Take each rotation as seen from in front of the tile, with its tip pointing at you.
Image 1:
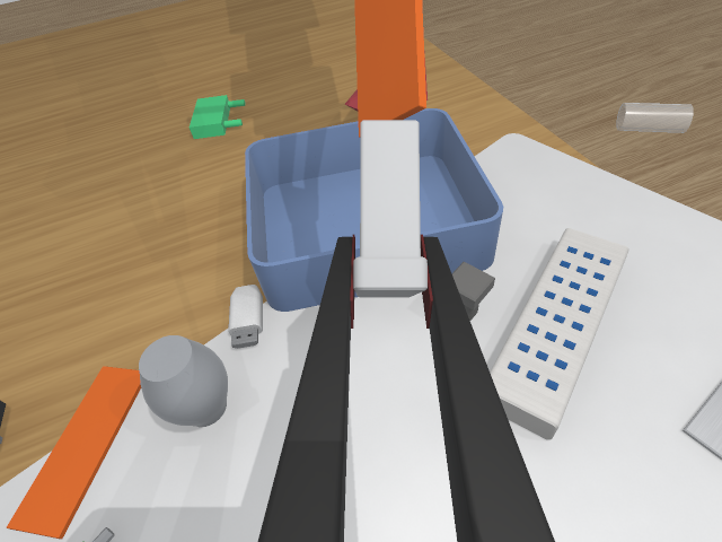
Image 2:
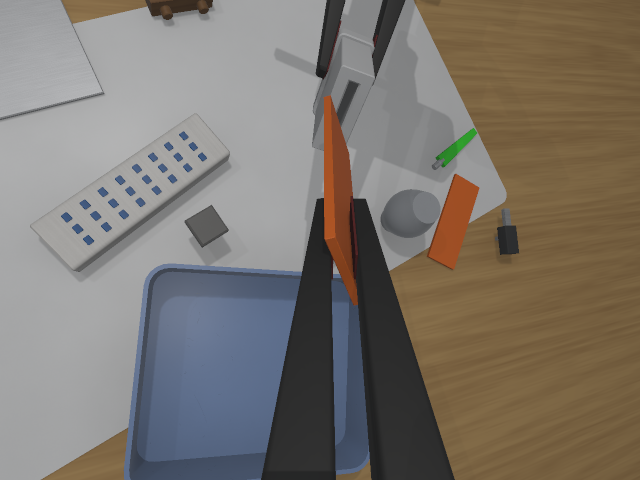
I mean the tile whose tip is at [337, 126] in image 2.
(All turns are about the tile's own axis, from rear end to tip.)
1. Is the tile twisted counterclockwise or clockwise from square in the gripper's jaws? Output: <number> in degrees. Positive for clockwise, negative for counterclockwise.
18

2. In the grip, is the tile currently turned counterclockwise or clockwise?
clockwise
